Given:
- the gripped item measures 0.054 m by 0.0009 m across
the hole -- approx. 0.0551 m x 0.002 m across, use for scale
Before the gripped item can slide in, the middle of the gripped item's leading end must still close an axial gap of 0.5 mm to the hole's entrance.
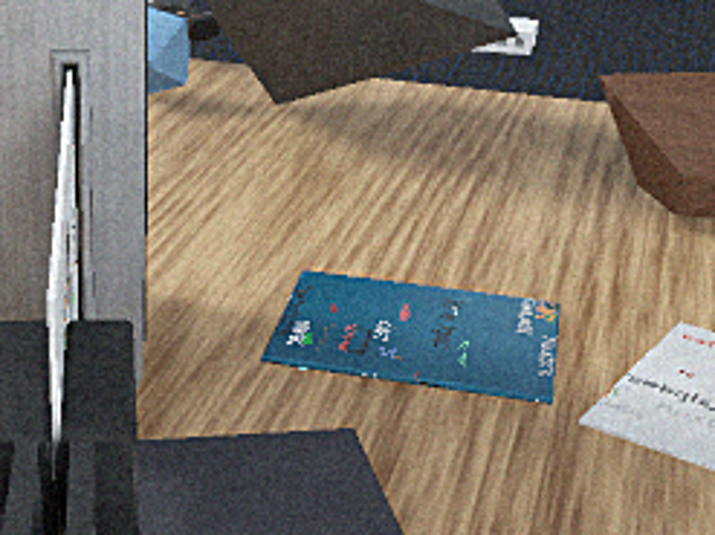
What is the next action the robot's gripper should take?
It's lined up and straight, so push it straight in.
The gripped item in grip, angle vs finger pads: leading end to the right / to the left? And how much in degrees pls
0°
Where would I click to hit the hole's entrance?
(73, 219)
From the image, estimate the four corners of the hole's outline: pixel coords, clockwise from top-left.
(64, 69), (76, 68), (82, 353), (72, 353)
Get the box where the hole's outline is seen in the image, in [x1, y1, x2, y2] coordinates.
[64, 68, 82, 353]
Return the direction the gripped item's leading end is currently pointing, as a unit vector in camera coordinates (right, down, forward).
[0.00, -0.51, 0.86]
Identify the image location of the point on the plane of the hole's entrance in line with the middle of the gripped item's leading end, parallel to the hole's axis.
(73, 219)
